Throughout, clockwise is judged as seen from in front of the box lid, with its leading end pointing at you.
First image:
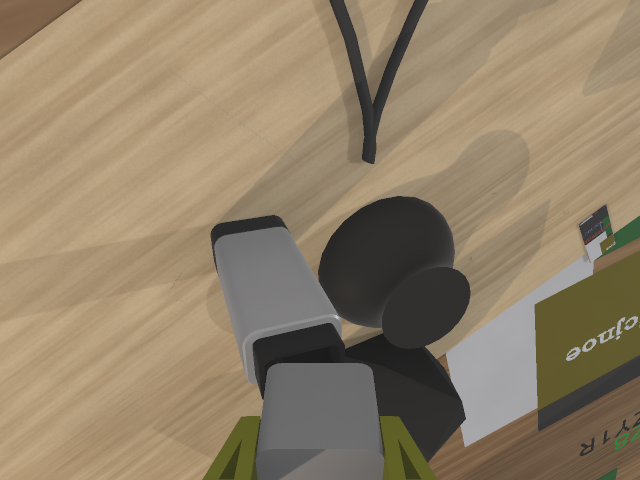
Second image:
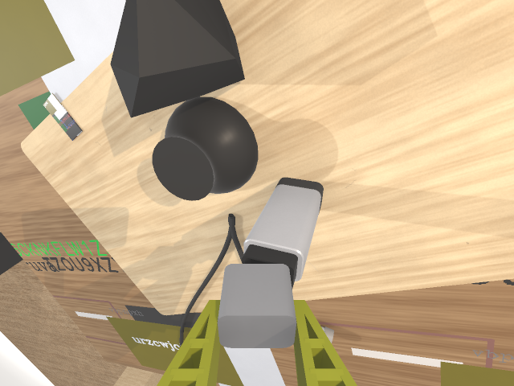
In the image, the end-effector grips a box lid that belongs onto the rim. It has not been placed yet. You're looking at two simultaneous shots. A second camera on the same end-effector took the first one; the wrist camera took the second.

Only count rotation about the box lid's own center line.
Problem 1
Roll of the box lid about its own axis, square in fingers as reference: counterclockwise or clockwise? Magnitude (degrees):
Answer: 0°
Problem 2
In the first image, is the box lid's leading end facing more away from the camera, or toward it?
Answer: Away
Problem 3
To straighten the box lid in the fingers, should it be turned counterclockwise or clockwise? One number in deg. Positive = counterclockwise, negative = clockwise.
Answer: 0
